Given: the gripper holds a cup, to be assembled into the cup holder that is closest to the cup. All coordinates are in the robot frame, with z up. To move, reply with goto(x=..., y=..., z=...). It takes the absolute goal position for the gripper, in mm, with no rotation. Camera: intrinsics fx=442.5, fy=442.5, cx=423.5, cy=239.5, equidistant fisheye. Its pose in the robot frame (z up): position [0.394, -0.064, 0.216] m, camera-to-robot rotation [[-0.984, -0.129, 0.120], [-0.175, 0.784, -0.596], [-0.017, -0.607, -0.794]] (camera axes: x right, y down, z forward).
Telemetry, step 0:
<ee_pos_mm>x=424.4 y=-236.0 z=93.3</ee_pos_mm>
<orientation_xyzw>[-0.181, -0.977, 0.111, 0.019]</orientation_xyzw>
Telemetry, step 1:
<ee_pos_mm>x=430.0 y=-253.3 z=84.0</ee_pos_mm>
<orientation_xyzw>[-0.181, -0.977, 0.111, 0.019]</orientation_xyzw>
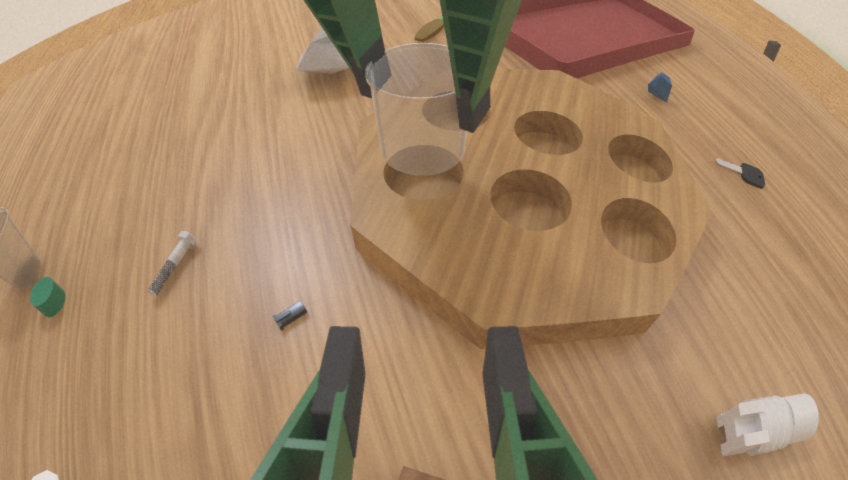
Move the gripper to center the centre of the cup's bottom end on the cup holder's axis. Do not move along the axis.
goto(x=432.1, y=-263.5, z=84.0)
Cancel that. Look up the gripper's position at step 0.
x=424.4 y=-236.0 z=93.3
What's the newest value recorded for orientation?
[-0.181, -0.977, 0.111, 0.019]
